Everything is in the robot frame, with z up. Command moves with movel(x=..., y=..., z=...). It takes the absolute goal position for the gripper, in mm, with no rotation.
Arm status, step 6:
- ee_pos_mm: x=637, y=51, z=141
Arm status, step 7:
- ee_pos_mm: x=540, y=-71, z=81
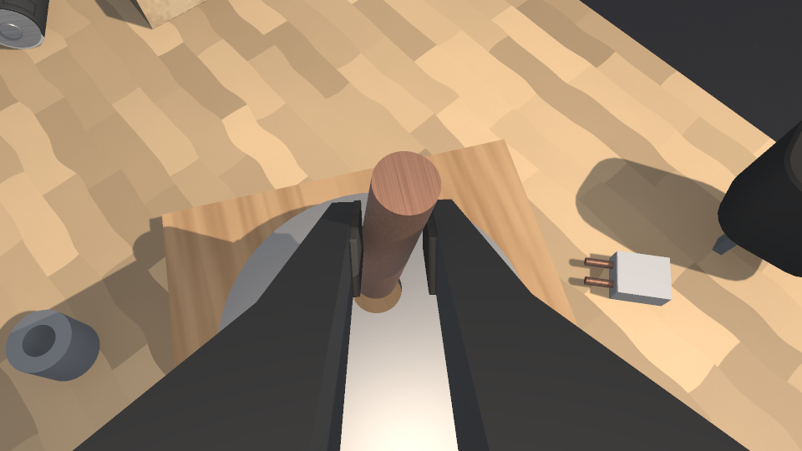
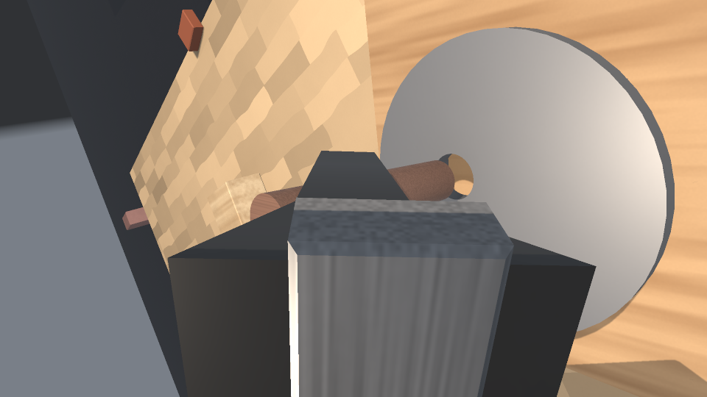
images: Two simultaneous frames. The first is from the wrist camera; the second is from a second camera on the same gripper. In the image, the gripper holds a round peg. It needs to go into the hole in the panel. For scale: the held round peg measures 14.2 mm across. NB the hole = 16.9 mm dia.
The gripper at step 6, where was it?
x=637, y=51, z=141
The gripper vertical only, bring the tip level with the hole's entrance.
movel(x=540, y=-71, z=74)
